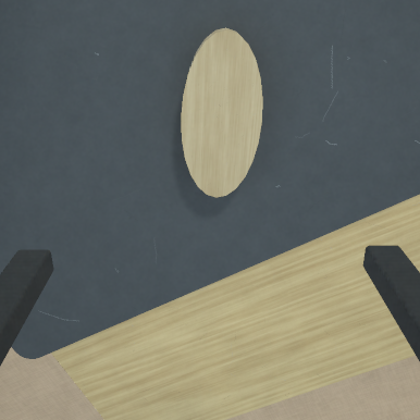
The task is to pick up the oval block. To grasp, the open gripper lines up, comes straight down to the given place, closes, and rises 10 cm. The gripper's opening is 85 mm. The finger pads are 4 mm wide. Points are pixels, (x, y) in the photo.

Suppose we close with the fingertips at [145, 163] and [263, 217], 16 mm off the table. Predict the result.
A finger catches its edge, and pushes it aside.
